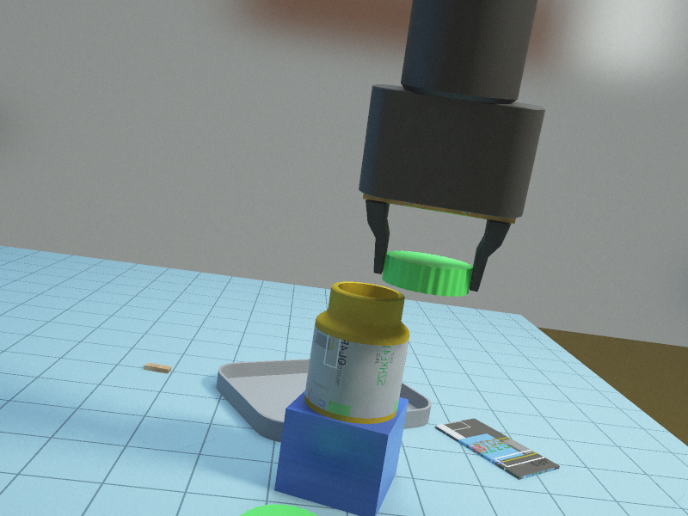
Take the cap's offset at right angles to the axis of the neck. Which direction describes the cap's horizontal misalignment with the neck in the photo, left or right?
Right

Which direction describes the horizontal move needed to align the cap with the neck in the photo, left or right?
Left

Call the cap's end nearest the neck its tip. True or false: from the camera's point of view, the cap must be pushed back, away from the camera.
True

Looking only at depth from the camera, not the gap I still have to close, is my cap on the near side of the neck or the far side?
It's on the near side.

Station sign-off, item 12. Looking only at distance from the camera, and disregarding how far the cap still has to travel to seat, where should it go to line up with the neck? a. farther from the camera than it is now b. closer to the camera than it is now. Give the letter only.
a
